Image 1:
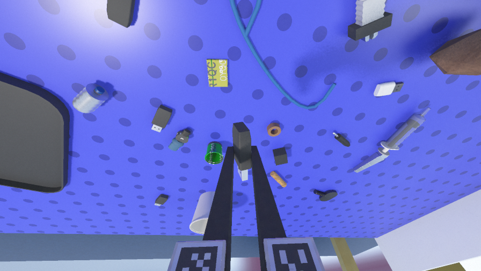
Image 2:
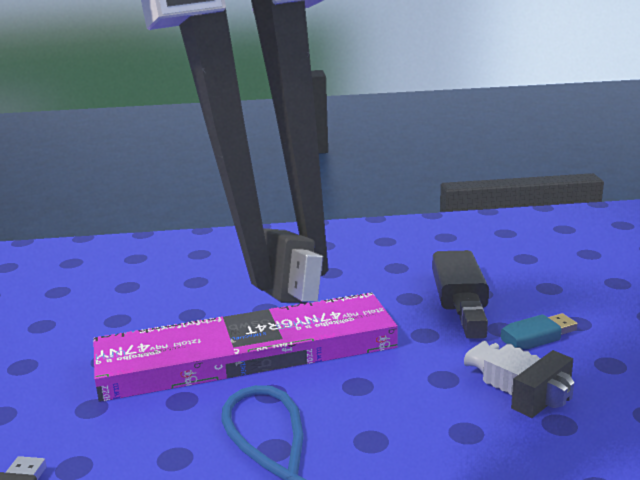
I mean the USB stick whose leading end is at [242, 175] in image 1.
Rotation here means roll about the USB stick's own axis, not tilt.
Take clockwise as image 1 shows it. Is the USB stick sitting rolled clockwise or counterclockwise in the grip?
counterclockwise

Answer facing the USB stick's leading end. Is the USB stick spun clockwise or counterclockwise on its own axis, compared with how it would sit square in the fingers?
clockwise

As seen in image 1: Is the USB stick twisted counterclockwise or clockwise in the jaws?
counterclockwise

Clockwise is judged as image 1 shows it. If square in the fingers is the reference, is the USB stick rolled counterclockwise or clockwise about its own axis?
counterclockwise
